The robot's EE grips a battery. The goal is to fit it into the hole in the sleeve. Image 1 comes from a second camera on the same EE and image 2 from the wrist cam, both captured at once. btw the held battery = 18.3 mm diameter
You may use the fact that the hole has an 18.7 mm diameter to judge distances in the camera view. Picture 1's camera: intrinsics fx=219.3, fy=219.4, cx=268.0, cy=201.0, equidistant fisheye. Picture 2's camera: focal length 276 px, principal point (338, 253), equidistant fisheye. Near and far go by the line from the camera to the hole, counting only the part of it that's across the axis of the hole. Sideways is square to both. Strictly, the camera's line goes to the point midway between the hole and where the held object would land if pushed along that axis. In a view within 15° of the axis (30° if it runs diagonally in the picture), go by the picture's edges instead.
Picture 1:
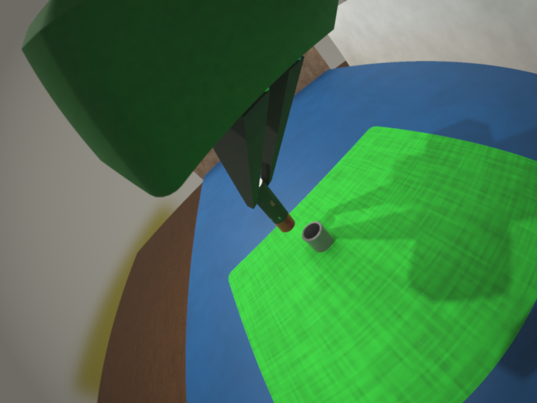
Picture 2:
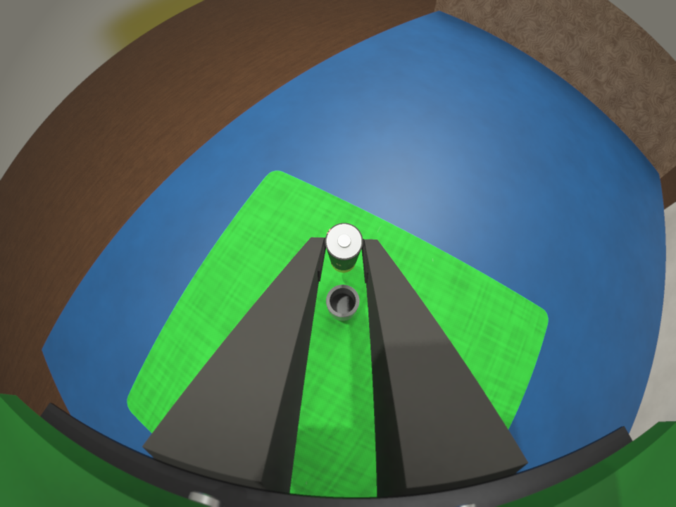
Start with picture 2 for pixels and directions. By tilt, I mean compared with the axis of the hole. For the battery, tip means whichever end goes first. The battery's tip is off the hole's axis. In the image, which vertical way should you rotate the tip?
Down
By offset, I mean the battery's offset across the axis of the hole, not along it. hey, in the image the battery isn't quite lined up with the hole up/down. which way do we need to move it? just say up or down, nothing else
down
